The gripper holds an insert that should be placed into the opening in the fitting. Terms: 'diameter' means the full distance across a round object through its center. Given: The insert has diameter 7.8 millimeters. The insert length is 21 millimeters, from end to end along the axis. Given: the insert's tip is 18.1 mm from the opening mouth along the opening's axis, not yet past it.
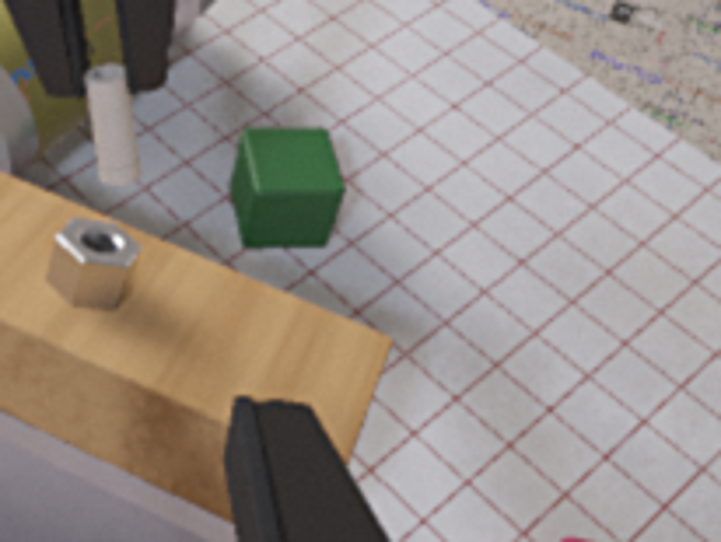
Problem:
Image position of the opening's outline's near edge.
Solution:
(97, 250)
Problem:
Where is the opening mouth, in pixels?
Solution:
(100, 240)
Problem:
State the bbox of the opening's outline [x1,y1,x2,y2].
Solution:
[80, 229, 119, 252]
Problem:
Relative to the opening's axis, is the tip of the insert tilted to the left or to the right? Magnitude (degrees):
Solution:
Right, 21.1°
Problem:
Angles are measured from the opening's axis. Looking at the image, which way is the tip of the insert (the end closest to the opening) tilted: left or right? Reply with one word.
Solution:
right
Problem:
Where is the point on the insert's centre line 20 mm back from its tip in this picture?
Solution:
(106, 80)
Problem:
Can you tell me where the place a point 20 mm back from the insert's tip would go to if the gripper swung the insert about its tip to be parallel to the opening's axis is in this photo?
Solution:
(146, 83)
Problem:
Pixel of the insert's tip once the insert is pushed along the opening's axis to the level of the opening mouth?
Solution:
(99, 252)
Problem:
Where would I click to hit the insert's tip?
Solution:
(120, 175)
